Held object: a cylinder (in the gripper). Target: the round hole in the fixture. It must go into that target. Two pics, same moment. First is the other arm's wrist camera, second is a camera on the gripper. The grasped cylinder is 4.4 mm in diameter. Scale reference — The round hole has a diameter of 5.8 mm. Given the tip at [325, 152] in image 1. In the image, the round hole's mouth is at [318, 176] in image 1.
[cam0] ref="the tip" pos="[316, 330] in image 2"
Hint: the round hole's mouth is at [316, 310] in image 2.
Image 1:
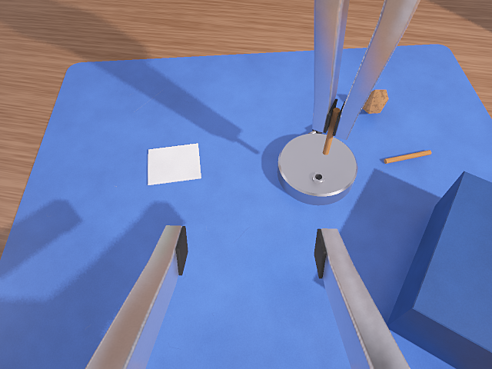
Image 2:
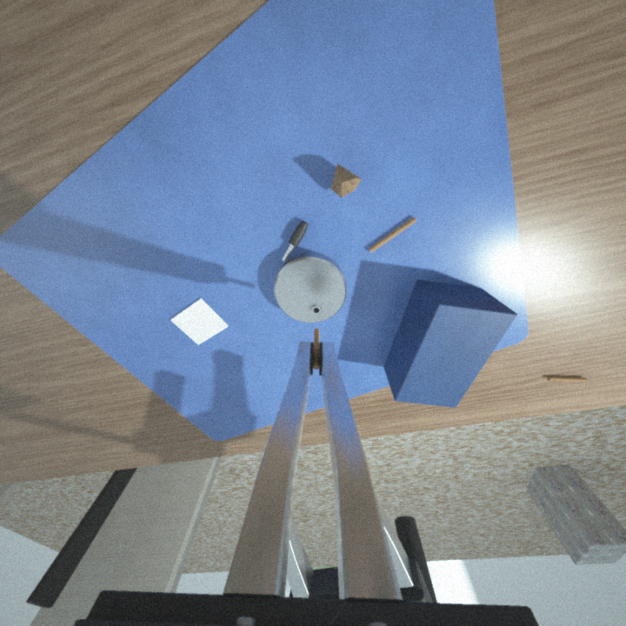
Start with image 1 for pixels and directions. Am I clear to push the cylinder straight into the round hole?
No. Shift the cylinder 0.6 mm to the left and 0.6 mm away from the viewer. Then slide it straight in.

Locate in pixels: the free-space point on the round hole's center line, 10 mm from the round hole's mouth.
[320, 169]

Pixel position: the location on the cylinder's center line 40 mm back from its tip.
[335, 113]

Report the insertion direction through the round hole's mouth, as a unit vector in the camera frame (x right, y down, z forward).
[0.02, 0.55, 0.83]

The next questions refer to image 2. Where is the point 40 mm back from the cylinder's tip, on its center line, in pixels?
[316, 363]

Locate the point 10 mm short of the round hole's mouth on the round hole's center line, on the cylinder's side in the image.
[316, 315]

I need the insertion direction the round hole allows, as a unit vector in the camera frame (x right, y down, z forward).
[0.02, -0.51, 0.86]

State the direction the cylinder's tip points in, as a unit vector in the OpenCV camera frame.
[0.02, -0.51, 0.86]

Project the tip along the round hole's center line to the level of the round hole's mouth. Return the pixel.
[317, 310]

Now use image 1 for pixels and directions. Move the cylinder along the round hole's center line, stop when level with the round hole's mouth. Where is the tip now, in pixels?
[319, 177]

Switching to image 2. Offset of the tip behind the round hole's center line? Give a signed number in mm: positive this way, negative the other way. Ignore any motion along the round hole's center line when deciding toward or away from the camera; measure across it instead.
+0.5
